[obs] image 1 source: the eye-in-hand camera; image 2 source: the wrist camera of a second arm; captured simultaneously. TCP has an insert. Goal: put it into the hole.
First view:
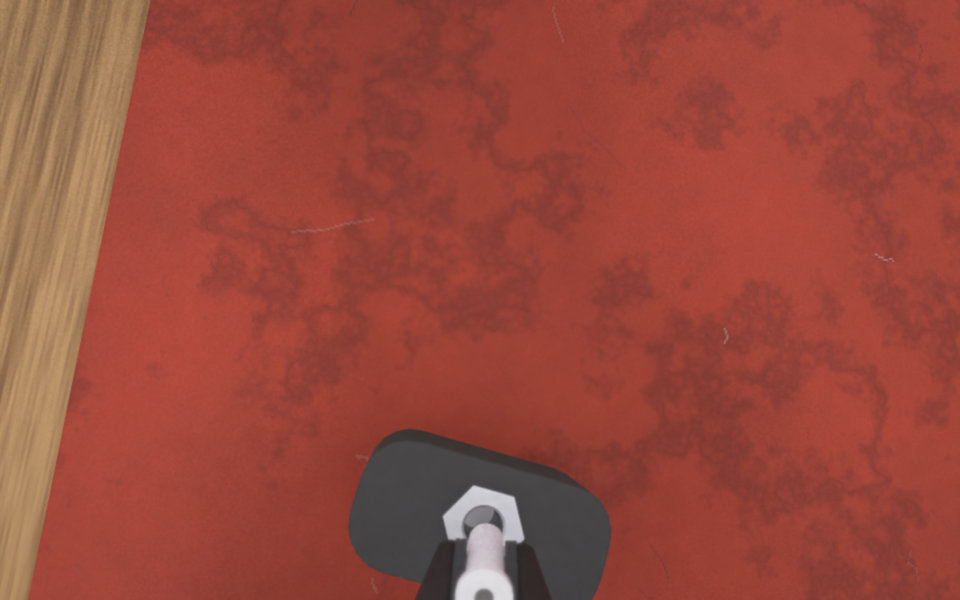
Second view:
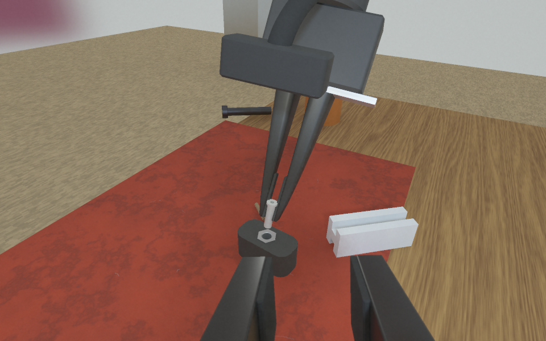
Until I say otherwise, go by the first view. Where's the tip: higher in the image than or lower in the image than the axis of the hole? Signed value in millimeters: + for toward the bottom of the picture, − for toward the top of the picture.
0

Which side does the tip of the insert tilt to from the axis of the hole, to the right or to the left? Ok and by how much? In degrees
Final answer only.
6° right

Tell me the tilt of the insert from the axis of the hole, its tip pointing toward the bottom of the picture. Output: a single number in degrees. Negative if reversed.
-5
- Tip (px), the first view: (486, 540)
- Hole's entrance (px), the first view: (483, 527)
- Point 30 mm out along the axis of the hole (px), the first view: (499, 568)
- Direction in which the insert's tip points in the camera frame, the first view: [0.02, 0.00, 1.00]
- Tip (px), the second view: (267, 226)
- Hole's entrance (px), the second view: (266, 235)
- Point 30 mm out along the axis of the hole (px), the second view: (267, 210)
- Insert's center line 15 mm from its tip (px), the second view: (270, 212)
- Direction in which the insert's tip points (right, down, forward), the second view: [-0.17, 0.86, 0.47]
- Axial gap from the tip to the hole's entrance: 13 mm
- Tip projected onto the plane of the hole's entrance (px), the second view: (267, 236)
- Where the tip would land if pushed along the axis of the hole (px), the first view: (480, 525)
